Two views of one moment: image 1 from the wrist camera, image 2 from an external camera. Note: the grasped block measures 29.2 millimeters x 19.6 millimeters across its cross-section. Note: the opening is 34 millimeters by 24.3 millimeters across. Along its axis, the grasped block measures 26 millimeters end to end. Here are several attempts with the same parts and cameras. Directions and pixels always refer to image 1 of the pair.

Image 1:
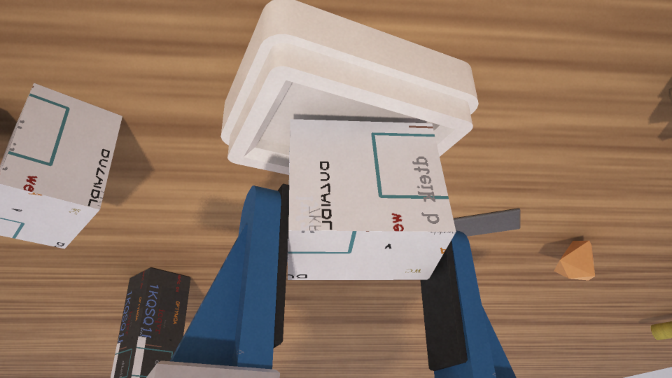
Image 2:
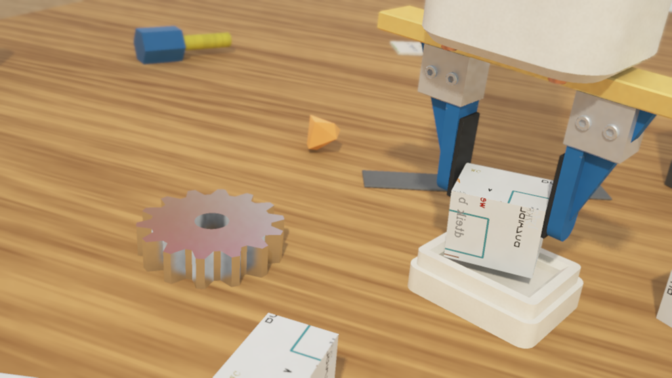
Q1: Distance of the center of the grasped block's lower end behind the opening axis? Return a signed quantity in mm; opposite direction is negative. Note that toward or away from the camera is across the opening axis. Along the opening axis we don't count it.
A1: 1.2
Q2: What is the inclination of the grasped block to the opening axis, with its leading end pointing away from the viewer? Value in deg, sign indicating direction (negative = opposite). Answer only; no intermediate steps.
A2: 7

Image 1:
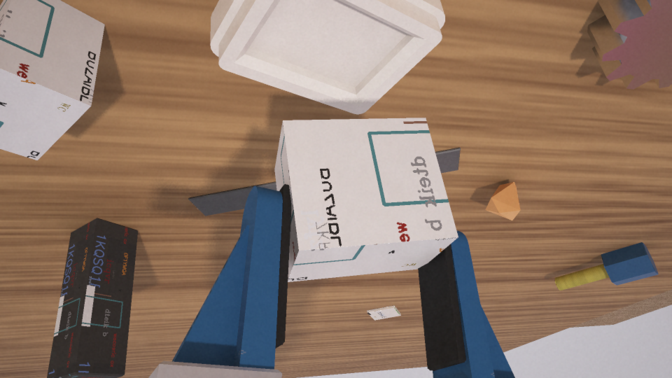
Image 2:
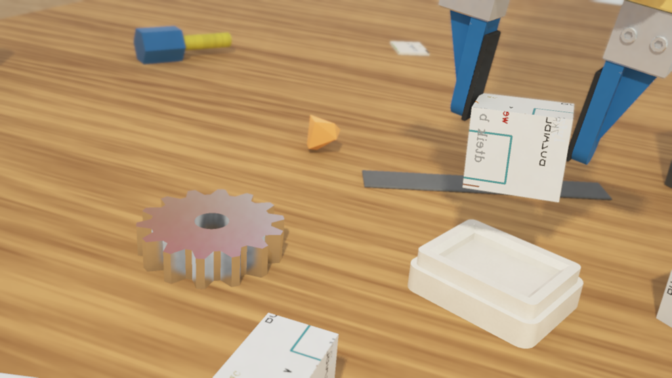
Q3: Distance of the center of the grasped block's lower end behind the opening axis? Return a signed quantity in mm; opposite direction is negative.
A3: -0.6
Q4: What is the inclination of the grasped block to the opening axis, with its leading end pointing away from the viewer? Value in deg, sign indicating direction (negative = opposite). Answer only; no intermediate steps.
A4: -4

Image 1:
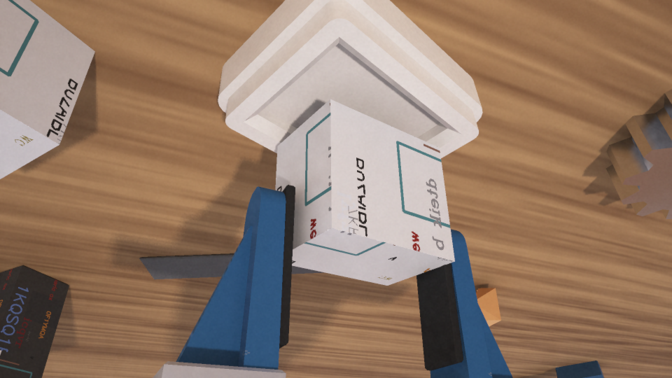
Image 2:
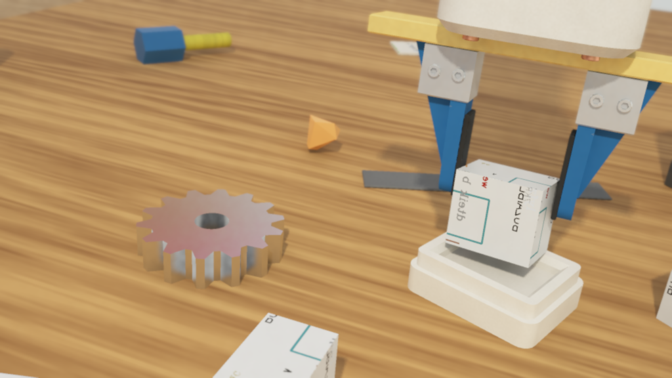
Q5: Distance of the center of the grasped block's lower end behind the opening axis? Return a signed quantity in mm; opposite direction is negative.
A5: 3.5
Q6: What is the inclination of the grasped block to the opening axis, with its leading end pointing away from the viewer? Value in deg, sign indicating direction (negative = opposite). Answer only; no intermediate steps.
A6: -8

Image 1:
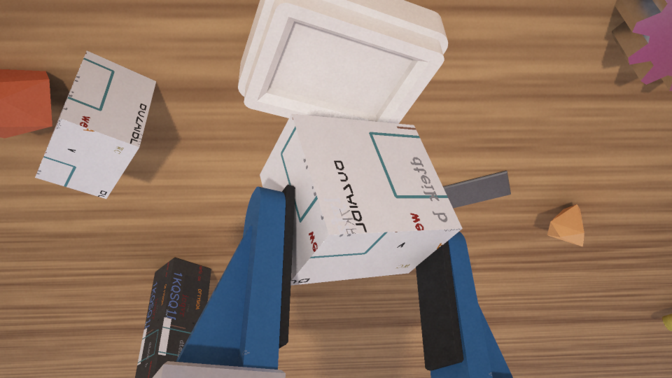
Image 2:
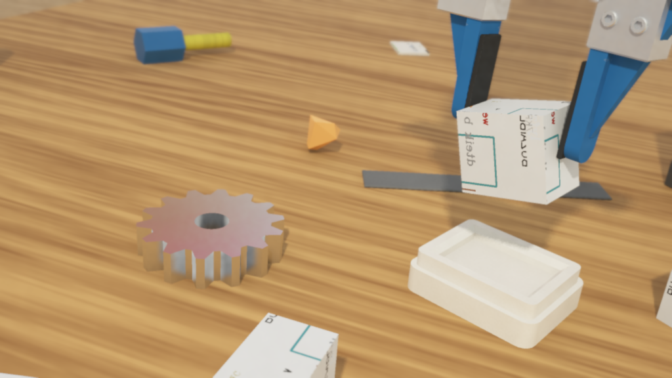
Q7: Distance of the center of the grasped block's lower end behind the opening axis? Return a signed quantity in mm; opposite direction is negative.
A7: -7.6
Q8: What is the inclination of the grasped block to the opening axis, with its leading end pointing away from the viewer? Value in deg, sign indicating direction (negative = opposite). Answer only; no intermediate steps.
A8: -6
